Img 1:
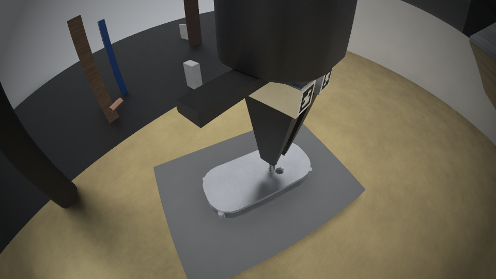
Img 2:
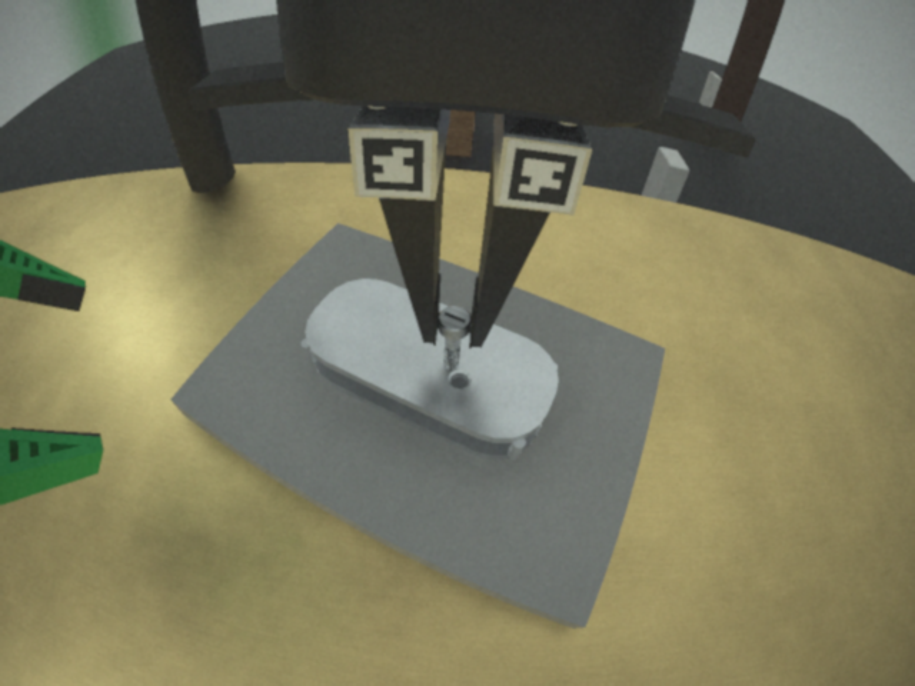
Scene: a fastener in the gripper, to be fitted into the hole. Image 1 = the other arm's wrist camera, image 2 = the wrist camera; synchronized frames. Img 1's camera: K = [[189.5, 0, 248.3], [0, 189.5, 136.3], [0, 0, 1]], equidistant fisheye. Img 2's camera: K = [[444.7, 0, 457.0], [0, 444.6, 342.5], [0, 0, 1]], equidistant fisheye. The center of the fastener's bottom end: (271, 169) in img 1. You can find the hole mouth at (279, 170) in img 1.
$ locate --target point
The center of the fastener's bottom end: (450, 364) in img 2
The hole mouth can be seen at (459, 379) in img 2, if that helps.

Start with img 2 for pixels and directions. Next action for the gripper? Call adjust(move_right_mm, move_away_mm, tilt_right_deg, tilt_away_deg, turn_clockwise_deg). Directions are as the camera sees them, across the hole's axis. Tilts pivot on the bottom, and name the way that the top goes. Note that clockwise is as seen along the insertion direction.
adjust(4.0, -6.4, 0, 0, 0)
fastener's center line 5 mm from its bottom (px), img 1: (272, 166)
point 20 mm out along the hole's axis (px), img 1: (282, 157)
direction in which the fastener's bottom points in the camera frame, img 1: [-0.01, 0.69, 0.72]
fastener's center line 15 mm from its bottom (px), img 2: (452, 340)
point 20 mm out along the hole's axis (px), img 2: (463, 347)
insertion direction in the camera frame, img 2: [-0.06, 0.60, 0.79]
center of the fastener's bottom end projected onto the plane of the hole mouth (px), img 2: (450, 364)
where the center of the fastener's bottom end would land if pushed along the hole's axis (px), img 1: (271, 169)
